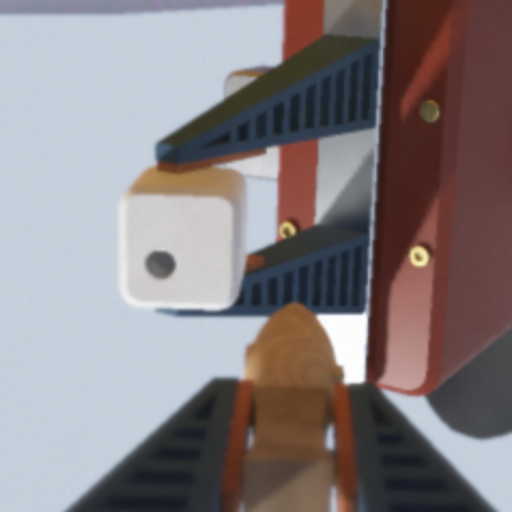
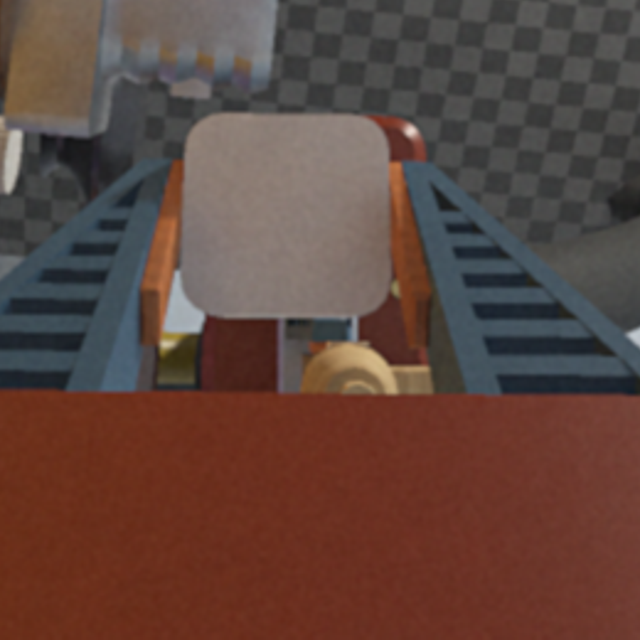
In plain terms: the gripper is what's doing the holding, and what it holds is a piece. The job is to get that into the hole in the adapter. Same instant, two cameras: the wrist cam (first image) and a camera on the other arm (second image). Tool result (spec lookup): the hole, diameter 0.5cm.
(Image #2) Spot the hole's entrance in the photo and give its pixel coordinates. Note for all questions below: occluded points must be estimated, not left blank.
[307, 202]
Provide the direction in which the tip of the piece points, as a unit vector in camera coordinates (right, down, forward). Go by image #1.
[-0.02, -0.22, 0.97]
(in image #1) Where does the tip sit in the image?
[294, 316]
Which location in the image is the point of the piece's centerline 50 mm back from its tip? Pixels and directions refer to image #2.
[339, 385]
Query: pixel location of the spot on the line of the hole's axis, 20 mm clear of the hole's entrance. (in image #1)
[140, 303]
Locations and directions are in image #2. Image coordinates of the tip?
[358, 404]
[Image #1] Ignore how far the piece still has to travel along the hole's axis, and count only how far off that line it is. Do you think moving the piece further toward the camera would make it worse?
No
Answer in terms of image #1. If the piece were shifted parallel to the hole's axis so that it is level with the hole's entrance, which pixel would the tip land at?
[295, 304]
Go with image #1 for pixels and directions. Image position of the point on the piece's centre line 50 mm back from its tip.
[288, 467]
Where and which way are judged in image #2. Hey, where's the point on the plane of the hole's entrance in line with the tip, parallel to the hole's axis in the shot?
[362, 408]
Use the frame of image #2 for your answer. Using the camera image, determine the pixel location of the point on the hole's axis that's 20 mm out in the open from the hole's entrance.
[304, 218]
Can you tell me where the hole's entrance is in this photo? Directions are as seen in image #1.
[160, 264]
